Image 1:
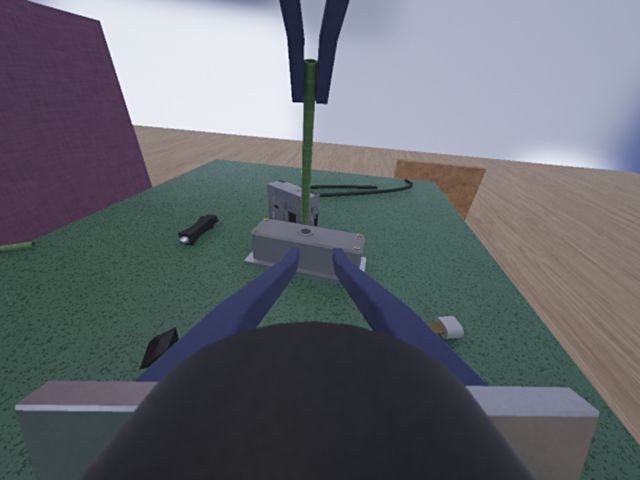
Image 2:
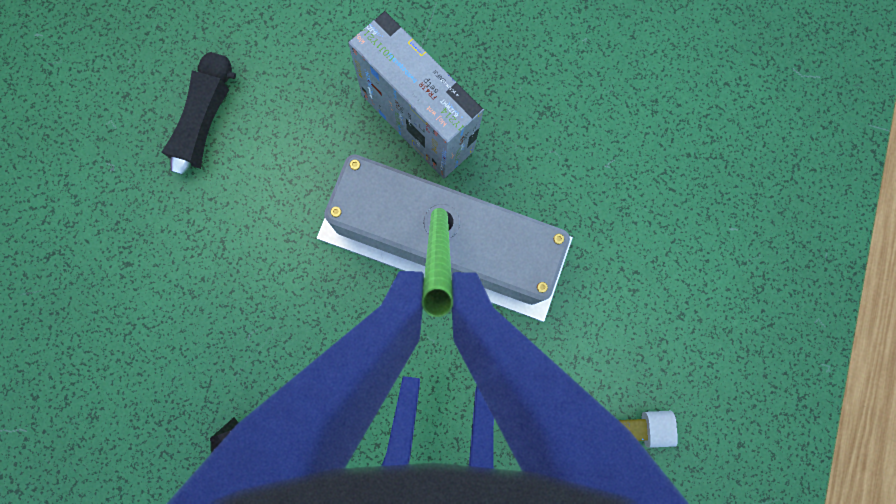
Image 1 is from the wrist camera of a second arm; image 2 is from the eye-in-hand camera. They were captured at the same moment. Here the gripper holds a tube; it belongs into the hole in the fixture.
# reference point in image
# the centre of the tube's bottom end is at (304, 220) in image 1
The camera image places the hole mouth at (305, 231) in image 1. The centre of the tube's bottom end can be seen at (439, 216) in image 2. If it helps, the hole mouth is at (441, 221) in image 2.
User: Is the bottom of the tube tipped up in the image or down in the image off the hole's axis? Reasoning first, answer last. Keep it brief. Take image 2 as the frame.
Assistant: Bottom at (439, 216)
50 mm back along its center line: (438, 238)
If it were straight, that would be at (442, 188)
The difference has a component of 48.1 px down in the image
At about 2.72 px/mm, that's 48.1 / 2.72 = 17.7 mm
Its top leans asin(17.7 / 50) = 21° that way, so its bottom points up in the image
So: Up
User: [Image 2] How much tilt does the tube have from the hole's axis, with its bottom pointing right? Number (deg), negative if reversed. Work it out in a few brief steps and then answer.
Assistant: Bottom at (439, 216)
50 mm back along its center line: (438, 238)
If it were straight, that would be at (442, 188)
The difference has a component of 2.9 px left
At about 2.77 px/mm, that's 2.9 / 2.77 = 1.0 mm
Its top leans asin(1.0 / 50) = 1° that way, so its bottom points right
So: +1
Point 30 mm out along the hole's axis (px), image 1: (306, 203)
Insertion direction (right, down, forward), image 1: [-0.06, 0.85, 0.53]
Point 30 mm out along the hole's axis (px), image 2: (443, 207)
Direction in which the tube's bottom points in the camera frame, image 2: [-0.01, -0.21, 0.98]
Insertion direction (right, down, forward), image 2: [-0.03, 0.15, 0.99]
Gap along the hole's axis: 11.8 mm
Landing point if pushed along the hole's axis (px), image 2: (438, 221)
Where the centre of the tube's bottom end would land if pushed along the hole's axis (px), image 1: (304, 231)
